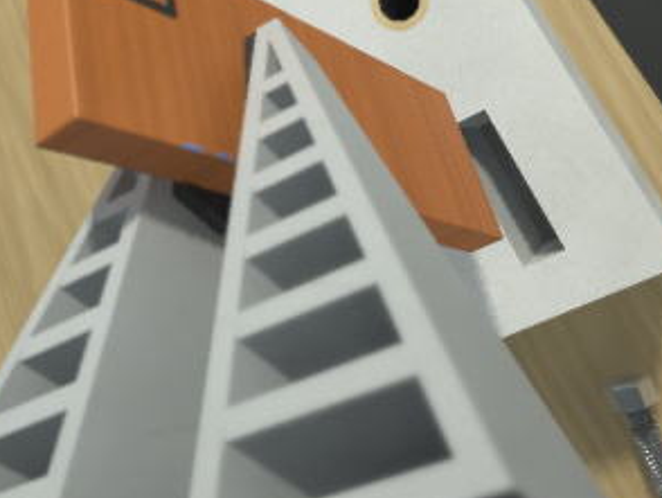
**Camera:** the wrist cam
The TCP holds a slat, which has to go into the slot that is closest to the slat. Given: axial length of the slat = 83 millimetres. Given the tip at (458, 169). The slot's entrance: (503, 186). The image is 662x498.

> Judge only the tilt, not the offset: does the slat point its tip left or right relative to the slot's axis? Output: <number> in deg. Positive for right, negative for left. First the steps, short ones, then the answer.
Tip at (458, 169)
50 mm back along its center line: (265, 95)
If it were straight, that would be at (361, 194)
The difference has a component of 103.9 px left
At about 7.98 px/mm, that's 103.9 / 7.98 = 13.0 mm
Its tail end leans asin(13.0 / 50) = 15° that way, so its tip points right
Answer: 15
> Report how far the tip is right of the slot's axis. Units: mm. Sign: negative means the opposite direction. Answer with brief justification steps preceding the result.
Tip at (458, 169), slot at (503, 186)
Gap along the axis ≈ 22.3 mm
Pushed straight in, it lands at (483, 163)
Its miss has a component of 19.6 px left
Scale that way ≈ 5.51 px/mm
Offset = 19.6 / 5.51 = 3.6 mm
Answer: -3.6
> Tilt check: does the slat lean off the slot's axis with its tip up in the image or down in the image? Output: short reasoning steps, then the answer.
Tip at (458, 169)
50 mm back along its center line: (265, 95)
If it were straight, that would be at (361, 194)
The difference has a component of 96.7 px up in the image
At about 8.68 px/mm, that's 96.7 / 8.68 = 11.1 mm
Its tail end leans asin(11.1 / 50) = 13° that way, so its tip points down in the image
Answer: Down
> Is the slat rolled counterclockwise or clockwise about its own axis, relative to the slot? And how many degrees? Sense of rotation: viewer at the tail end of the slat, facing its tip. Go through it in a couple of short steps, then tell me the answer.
Across its tip, its midline runs from (431, 101) to (488, 246)
Matched to the slot, that would run from (429, 102) to (490, 244)
So it's rolled about 2° clockwise
Answer: 2° clockwise
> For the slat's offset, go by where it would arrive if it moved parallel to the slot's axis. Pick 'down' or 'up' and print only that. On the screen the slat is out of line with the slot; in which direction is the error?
up
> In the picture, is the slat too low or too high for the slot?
It's too high in the picture.
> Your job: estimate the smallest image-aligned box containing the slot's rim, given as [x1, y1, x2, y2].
[446, 108, 565, 268]
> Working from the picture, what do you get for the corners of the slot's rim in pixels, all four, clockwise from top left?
(446, 128), (484, 108), (565, 249), (523, 268)
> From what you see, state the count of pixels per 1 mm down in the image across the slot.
5.5
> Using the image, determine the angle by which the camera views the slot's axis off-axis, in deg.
10
